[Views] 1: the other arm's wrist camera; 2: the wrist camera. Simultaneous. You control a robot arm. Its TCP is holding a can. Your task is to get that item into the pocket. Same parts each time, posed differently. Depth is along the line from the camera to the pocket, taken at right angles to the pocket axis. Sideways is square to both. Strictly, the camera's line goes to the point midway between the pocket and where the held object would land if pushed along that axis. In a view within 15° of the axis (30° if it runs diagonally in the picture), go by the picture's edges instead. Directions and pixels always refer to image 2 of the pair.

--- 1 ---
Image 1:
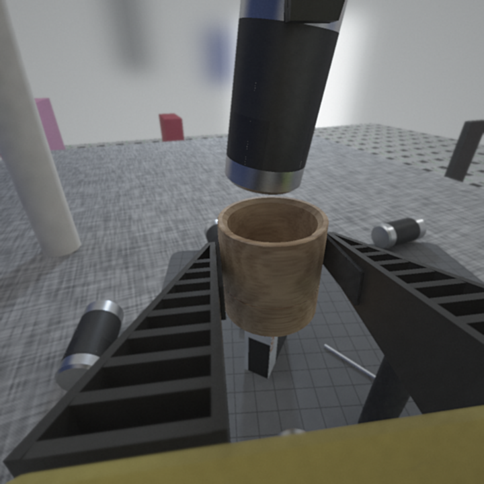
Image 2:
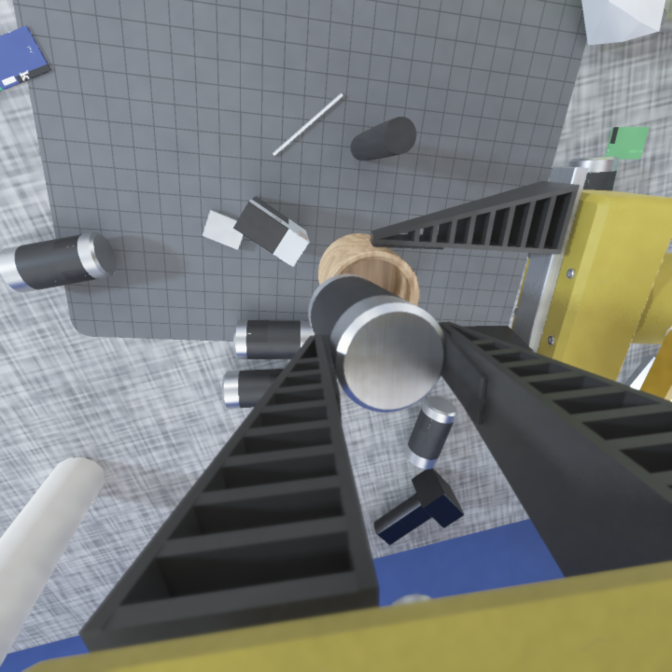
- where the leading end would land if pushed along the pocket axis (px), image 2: (341, 302)
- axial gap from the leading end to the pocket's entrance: 11 mm

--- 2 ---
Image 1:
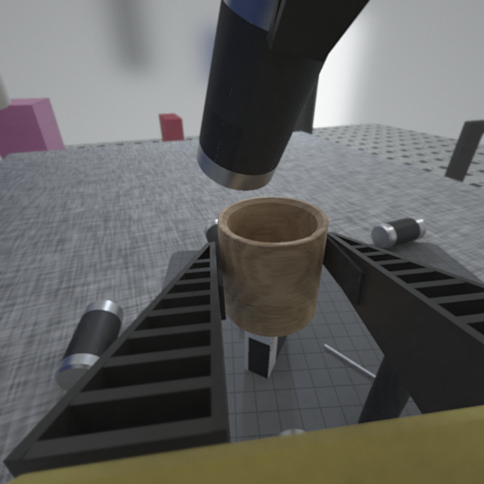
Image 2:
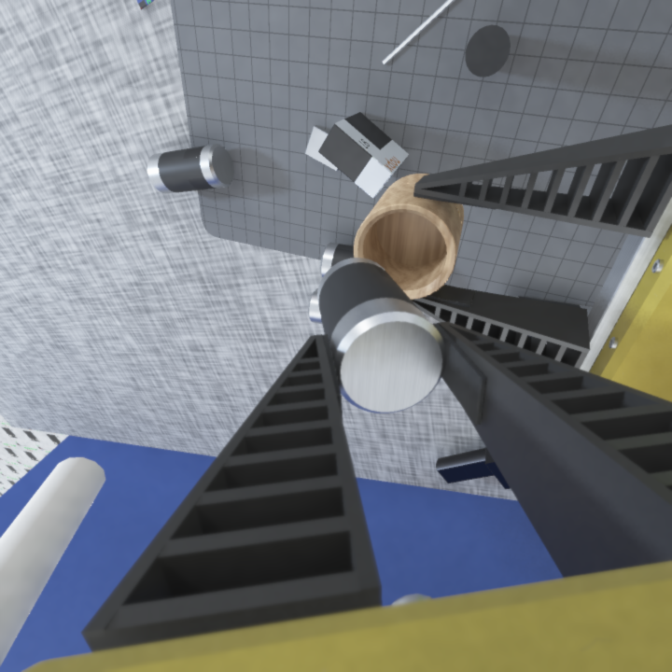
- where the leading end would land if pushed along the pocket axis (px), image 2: (365, 275)
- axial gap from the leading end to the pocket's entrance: 18 mm
